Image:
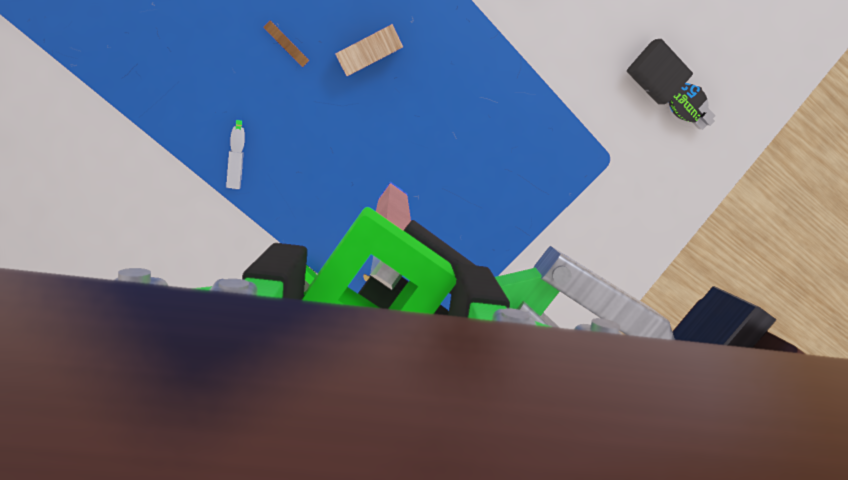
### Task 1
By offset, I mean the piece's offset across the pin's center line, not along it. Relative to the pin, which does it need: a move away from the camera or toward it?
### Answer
toward
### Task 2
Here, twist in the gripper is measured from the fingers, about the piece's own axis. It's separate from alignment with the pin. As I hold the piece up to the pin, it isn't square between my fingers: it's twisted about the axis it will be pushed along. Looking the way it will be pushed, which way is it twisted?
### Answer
Clockwise
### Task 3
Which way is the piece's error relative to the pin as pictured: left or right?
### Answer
Left
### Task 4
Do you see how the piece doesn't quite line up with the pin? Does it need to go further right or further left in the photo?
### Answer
It needs to go further right.
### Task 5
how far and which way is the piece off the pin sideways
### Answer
2 mm left
